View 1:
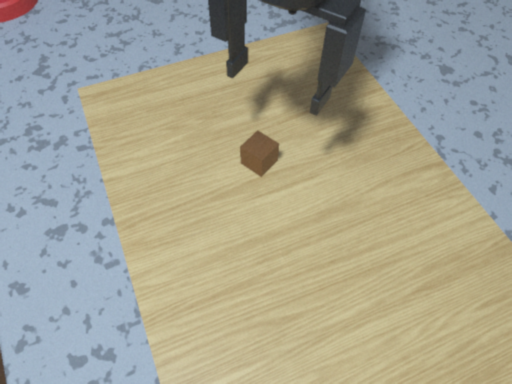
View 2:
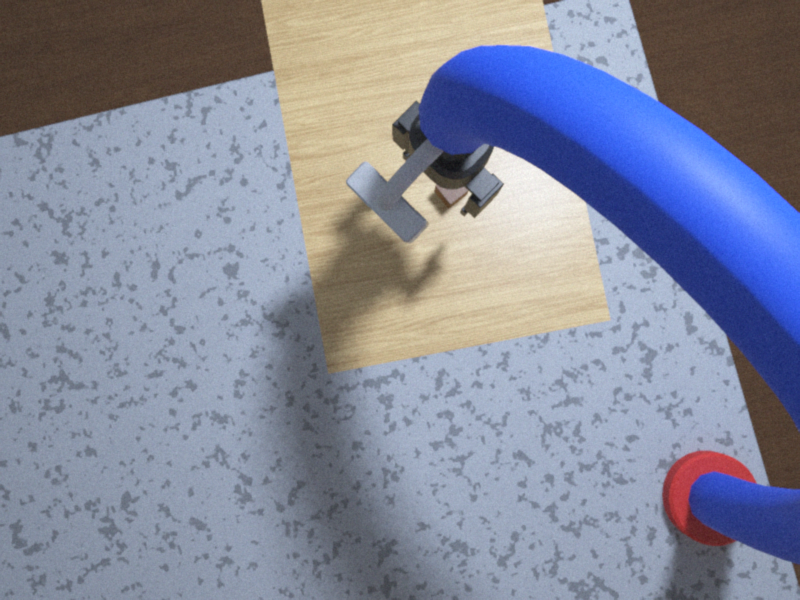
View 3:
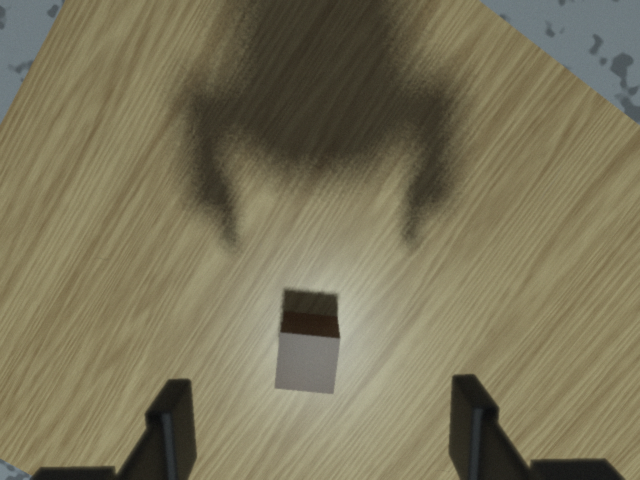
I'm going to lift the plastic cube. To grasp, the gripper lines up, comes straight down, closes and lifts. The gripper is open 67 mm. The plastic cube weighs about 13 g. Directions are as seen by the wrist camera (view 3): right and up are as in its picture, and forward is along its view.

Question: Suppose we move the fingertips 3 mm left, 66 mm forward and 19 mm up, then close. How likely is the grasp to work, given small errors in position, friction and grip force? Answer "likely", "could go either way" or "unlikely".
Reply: could go either way

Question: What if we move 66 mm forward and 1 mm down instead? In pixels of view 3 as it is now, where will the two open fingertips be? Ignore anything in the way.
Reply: (241, 355) and (401, 352)

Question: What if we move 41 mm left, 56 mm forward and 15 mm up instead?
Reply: (133, 320) and (302, 318)

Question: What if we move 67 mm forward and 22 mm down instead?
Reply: (242, 403) and (400, 401)

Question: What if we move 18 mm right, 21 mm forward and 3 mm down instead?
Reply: (271, 400) and (485, 397)
